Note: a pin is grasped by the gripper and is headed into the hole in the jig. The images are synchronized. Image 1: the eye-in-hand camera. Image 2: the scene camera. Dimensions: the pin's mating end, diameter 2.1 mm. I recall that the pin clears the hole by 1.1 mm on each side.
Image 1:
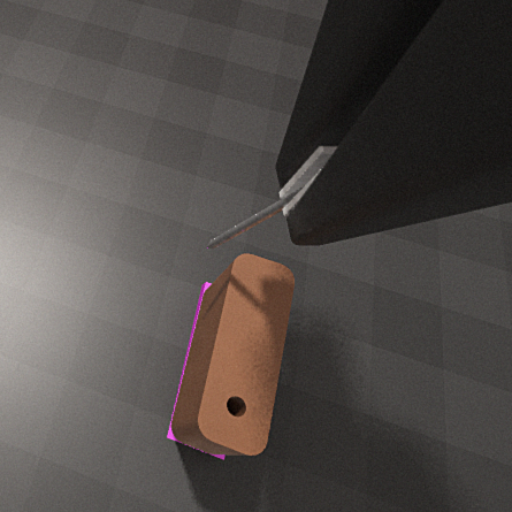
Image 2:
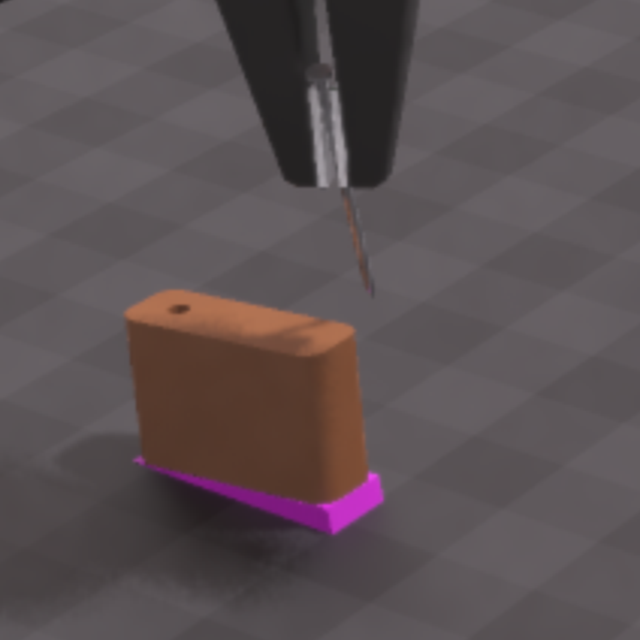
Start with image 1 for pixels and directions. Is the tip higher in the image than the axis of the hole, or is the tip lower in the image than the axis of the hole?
Higher

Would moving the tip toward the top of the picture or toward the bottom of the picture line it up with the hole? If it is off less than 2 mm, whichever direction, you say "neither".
Down

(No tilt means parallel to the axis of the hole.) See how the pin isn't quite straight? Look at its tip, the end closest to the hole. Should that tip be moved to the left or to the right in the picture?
Right

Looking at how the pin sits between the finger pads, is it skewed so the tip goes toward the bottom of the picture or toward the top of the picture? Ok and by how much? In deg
Up, 1 degree
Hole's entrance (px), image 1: (236, 406)
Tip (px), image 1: (206, 247)
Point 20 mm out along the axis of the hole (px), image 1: (269, 398)
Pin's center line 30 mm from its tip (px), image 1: (289, 200)
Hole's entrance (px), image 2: (178, 309)
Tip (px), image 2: (372, 297)
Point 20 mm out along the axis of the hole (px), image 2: (166, 209)
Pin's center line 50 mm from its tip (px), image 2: (320, 80)
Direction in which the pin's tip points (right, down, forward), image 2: [0.17, 0.73, 0.66]
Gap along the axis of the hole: 2.4 mm
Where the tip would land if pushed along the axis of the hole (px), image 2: (373, 309)
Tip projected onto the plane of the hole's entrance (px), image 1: (204, 250)

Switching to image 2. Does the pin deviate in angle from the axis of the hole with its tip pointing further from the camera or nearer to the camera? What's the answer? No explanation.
Further

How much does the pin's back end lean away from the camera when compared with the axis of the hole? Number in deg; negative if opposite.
-17

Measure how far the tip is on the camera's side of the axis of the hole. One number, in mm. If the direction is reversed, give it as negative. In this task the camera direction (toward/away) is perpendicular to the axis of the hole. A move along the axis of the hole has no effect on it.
10.2

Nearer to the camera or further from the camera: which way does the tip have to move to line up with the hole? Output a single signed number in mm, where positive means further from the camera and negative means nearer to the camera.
10.2
